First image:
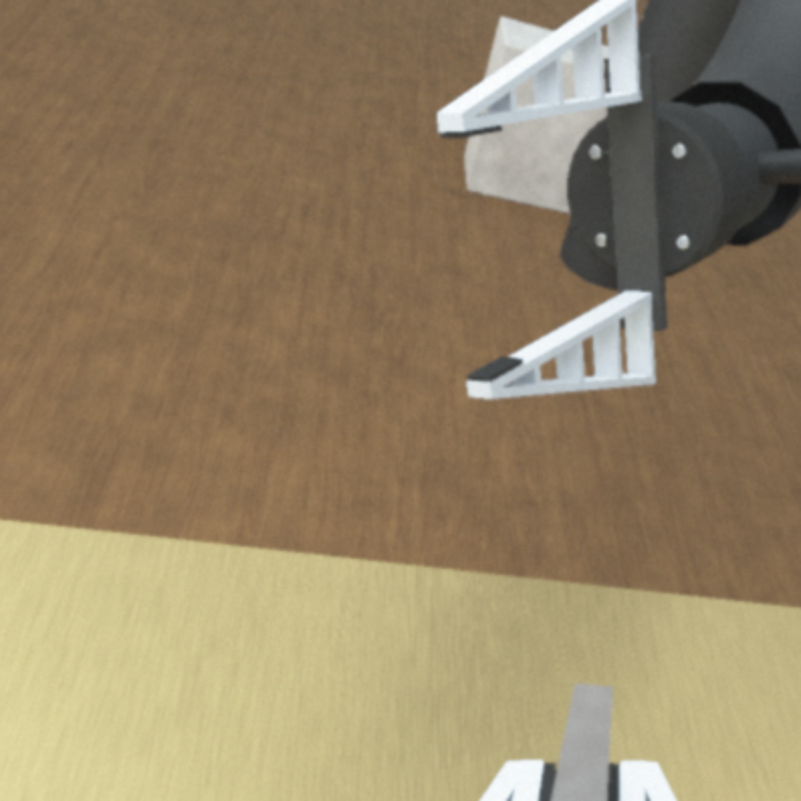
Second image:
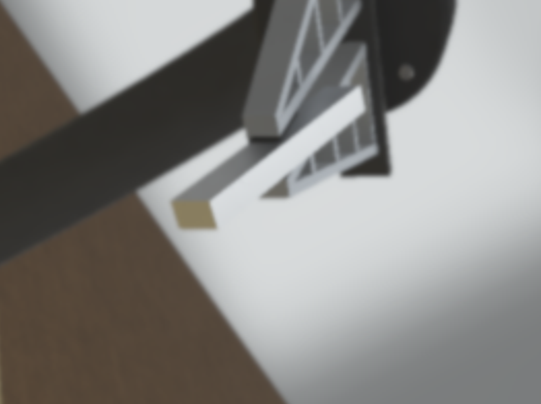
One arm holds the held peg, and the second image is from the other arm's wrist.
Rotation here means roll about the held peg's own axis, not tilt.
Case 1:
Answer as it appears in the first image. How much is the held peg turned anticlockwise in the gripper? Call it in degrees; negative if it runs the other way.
-5
